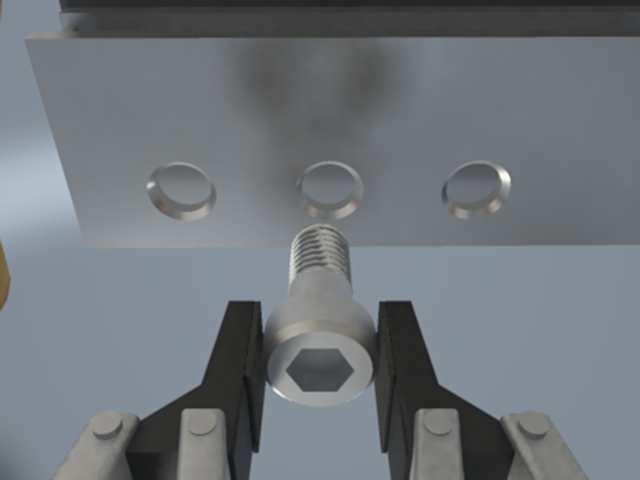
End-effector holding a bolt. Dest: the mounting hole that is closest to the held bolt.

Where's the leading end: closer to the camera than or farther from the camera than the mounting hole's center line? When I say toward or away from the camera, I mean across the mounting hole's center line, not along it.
Farther

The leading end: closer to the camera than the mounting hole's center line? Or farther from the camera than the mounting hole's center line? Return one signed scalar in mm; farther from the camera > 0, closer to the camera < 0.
1.5

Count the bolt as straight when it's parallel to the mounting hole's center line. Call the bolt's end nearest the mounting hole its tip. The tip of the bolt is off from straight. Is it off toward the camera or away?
away

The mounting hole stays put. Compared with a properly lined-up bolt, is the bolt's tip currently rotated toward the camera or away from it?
The tip is rotated 3° away from the camera.

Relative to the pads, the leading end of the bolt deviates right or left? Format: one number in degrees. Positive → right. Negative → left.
0

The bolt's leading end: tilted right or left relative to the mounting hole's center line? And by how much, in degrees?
1° right

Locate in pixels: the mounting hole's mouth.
(329, 191)

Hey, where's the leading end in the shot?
(320, 246)

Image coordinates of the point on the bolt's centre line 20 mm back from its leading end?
(320, 292)

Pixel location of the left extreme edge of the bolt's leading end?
(293, 247)

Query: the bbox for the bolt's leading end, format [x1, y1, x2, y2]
[294, 224, 346, 268]

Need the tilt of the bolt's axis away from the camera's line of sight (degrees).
33

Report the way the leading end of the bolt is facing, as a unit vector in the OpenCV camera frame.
[0.00, -0.54, 0.84]

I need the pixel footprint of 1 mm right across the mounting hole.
3.2

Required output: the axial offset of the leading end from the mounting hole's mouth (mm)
26.5

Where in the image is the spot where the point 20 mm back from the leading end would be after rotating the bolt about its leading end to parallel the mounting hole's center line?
(321, 295)

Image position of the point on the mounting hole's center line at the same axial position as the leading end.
(331, 242)

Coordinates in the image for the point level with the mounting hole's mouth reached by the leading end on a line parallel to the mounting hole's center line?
(319, 196)
